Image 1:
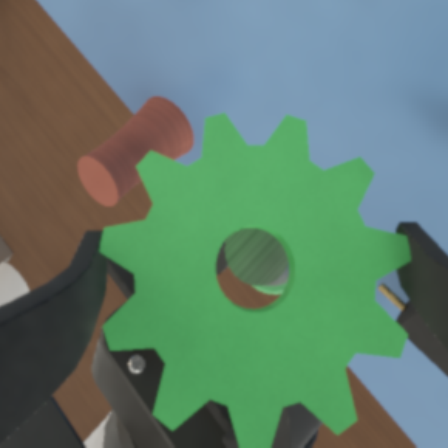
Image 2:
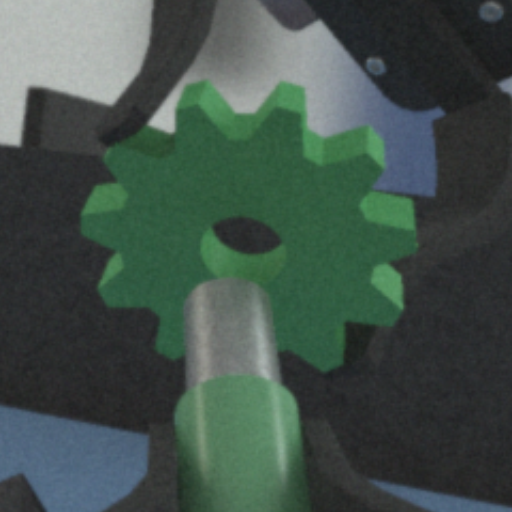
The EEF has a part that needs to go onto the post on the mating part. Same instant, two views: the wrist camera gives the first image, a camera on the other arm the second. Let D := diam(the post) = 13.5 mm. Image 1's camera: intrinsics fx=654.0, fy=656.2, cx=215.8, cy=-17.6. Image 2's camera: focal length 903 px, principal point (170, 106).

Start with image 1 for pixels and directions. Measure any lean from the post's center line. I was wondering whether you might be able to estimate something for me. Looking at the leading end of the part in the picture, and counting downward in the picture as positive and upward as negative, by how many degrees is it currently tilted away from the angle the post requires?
-2°

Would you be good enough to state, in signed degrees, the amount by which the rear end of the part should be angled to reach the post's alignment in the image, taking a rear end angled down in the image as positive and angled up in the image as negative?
-2°

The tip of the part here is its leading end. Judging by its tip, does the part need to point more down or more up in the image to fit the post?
down

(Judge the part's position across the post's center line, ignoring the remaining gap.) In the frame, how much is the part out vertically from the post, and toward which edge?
3.6 mm, toward the bottom edge

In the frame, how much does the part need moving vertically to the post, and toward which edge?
3.6 mm, toward the top edge

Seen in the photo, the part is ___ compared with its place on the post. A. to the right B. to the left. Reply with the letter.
A

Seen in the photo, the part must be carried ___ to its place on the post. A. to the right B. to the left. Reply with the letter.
B

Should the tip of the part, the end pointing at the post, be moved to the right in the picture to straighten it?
Yes

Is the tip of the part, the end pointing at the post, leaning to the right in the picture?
No

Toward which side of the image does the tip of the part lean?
Left
